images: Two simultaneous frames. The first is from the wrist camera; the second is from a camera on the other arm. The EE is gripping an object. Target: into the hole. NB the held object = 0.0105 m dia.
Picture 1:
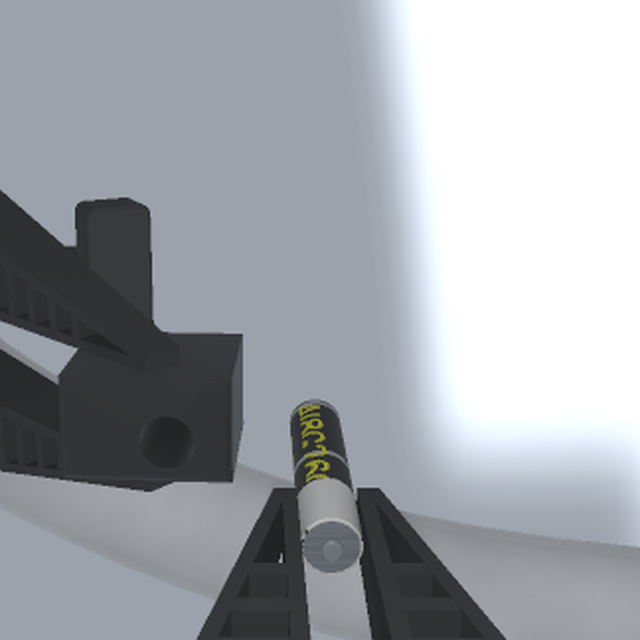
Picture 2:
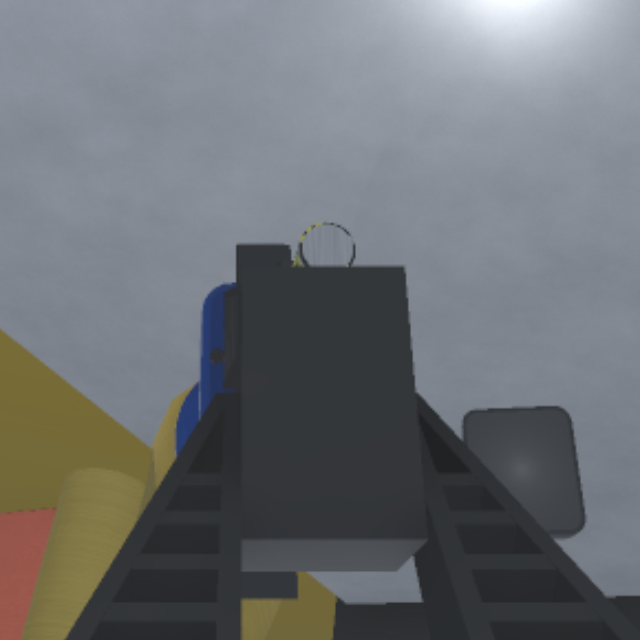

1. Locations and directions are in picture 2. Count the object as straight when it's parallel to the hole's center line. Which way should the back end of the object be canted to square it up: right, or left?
It should be canted right.
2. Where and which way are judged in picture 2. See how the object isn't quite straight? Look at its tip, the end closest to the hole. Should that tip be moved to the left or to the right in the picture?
Left
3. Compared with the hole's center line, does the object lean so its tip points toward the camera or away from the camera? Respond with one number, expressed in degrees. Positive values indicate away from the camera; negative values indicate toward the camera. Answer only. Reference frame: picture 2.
-3
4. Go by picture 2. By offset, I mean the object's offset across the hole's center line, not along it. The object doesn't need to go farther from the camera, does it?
No, it doesn't.
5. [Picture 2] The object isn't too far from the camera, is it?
Yes, it is.
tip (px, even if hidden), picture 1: (314, 421)
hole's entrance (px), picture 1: (167, 442)
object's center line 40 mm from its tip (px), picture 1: (329, 533)
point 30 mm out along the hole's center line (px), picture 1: (141, 514)
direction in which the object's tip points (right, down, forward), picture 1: [0.02, -0.26, 0.97]
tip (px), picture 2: (327, 248)
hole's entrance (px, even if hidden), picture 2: (299, 419)
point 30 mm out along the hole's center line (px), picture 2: (292, 460)
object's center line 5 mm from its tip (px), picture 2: (324, 257)
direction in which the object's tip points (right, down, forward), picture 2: [0.06, -0.44, -0.90]
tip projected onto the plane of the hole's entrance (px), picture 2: (327, 246)
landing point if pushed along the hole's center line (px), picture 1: (314, 420)
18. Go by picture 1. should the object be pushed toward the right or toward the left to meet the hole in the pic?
toward the left
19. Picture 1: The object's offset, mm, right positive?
30.0 mm
